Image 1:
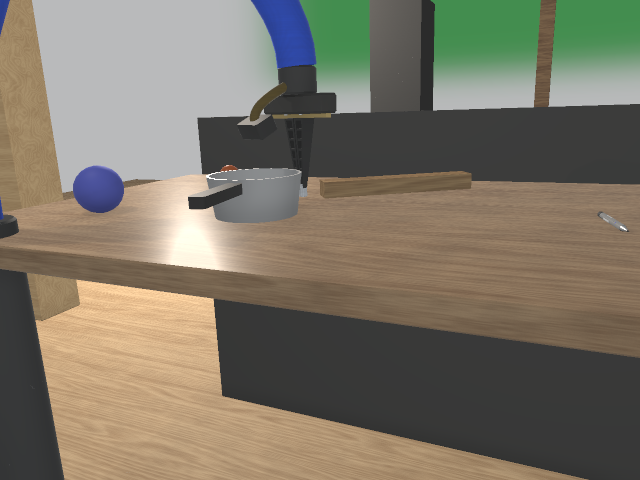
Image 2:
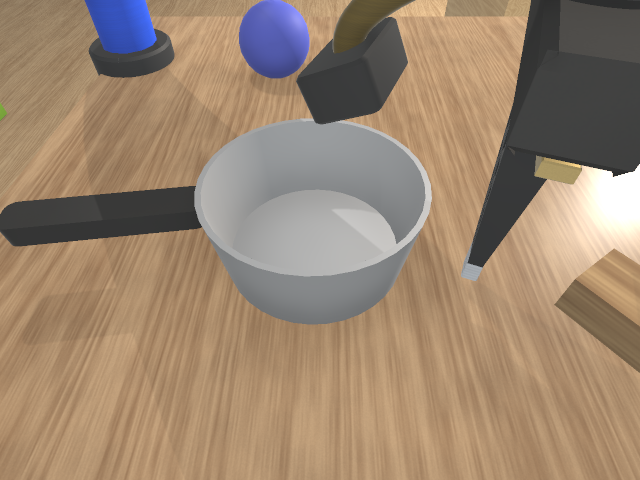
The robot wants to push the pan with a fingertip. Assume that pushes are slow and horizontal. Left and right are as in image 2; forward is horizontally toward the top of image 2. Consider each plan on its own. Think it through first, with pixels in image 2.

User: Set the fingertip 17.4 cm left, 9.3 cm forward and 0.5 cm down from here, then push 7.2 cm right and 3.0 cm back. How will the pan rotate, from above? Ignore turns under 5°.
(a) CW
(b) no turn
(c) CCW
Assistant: Center of mass: (303, 226)
Path: (216, 180) to (307, 206)
Looking along the push, its line passes 3.3 cm left of the center of mass.
Pushing on the left turns it clockwise.
Answer: a

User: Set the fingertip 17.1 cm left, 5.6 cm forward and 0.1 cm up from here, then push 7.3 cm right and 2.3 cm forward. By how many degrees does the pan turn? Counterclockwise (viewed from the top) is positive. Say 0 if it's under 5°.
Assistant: Center of mass: (303, 226)
Path: (210, 208) to (313, 186)
Looking along the push, its line passes 4.7 cm left of the center of mass.
Pushing on the left turns it clockwise.
Answer: -36

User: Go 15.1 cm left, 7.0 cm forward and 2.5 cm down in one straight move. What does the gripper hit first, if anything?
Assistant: Path of the gripper's tip: (469, 271) to (246, 218)
Height above the table: 1.1 cm to -1.3 cm
After 2.8 cm, a finger hits the pan at (430, 170).
Answer: The pan
